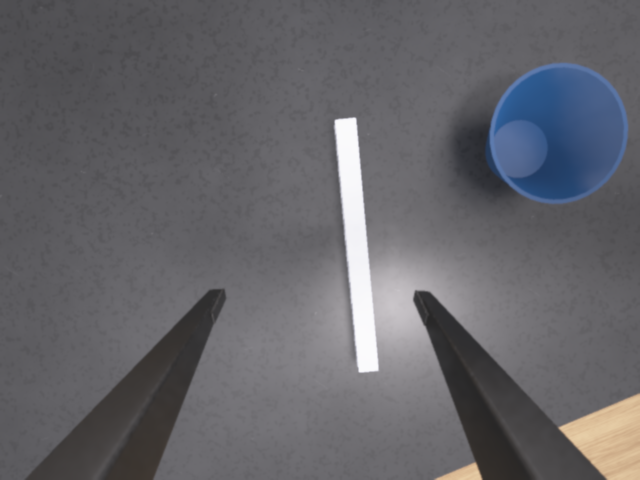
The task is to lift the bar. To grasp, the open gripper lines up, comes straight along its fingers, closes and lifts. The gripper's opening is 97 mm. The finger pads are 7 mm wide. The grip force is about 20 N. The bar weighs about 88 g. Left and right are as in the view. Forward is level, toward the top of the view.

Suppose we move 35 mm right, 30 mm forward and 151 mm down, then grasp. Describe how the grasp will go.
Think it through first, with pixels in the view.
Open fingertips: [307, 228] and [399, 229]
Their height above the table: 7 mm
Way in: clear.
The fingers overlap it by 15 mm from their tips.
Width at the pads: 20 mm
Once gripped, the pads press on it about 5° from head-on.
Weight: about 88 g
Center of mass: [356, 247]
The pads can hold that.
Answer: It's held firmly, and lifts cleanly.

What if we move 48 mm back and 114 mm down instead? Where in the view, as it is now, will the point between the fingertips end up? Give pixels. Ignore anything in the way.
[319, 312]

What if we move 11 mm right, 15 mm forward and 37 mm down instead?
[336, 256]
